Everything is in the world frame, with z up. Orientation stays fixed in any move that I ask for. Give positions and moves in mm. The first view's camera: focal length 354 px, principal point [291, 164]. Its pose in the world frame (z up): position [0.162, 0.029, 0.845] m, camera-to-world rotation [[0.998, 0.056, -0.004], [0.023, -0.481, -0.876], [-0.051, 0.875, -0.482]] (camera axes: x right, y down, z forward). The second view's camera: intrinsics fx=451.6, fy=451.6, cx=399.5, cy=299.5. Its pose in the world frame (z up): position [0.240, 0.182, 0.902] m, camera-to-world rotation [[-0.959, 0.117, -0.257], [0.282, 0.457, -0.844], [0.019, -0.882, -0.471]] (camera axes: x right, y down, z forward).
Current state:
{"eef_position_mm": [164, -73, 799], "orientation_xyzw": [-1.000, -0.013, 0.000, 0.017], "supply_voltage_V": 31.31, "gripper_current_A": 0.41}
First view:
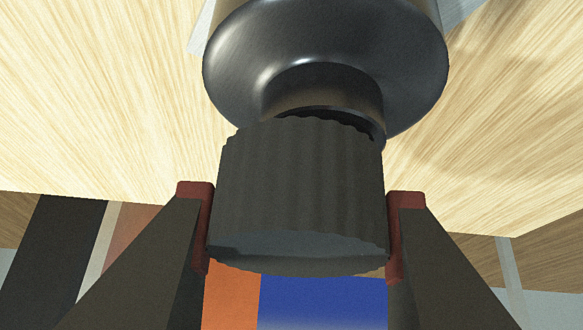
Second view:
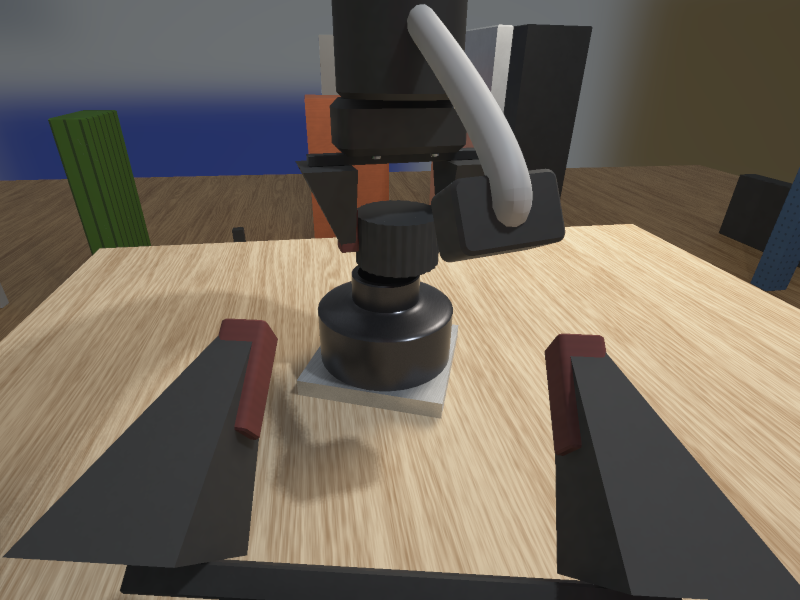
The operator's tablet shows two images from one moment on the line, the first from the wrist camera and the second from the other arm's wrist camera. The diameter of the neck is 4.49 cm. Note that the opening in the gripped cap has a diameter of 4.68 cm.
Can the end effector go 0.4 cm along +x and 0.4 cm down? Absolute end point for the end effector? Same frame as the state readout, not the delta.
[168, -73, 795]

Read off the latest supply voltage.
31.31 V
